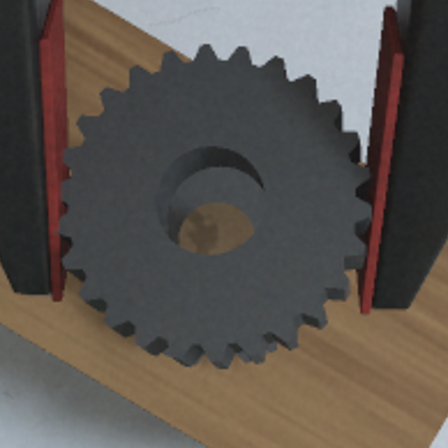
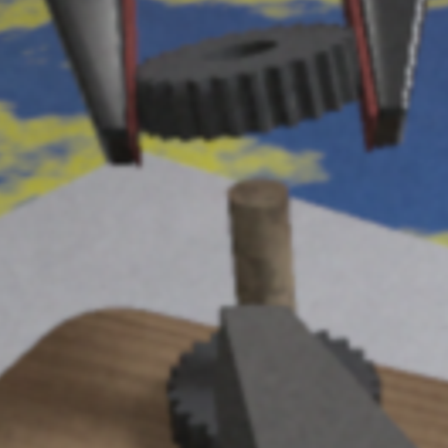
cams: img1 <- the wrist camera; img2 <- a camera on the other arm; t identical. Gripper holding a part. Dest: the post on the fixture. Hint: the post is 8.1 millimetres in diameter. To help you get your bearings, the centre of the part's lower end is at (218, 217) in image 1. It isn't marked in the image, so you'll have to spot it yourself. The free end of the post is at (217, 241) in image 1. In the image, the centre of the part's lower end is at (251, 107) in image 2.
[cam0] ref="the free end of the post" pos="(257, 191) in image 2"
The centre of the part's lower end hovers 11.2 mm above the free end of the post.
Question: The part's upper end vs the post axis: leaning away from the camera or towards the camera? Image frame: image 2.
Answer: away
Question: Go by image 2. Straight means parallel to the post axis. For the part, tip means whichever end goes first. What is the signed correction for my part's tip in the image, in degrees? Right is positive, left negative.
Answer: -7°
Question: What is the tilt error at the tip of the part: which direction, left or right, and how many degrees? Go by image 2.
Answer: Right, 7°
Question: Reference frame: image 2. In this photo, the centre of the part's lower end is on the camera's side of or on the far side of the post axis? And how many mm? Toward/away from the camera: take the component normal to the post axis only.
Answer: 2 mm to the far side
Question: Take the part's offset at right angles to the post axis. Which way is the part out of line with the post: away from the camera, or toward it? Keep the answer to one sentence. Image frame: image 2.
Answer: It is out of line away from the camera.
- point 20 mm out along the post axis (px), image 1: (218, 232)
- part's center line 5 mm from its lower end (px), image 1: (213, 206)
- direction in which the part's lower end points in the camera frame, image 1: [0.11, 0.14, 0.98]
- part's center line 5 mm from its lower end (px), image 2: (243, 70)
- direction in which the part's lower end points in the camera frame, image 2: [0.22, 0.97, 0.14]
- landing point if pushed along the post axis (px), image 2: (256, 185)
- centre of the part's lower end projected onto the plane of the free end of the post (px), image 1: (218, 223)
